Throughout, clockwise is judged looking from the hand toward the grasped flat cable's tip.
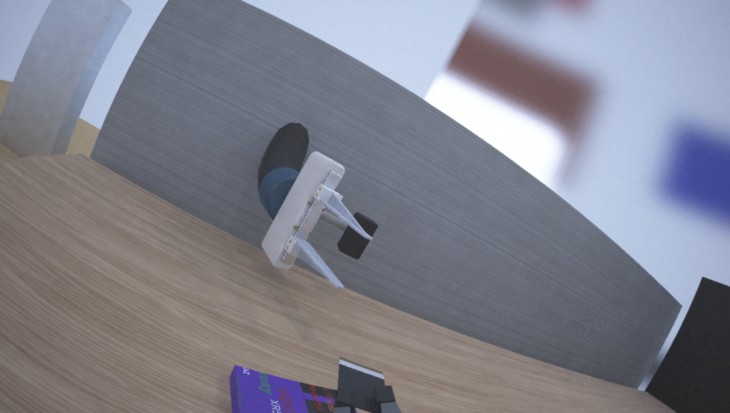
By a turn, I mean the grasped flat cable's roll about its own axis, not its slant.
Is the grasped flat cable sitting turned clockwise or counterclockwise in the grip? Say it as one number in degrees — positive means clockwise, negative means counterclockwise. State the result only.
27.9
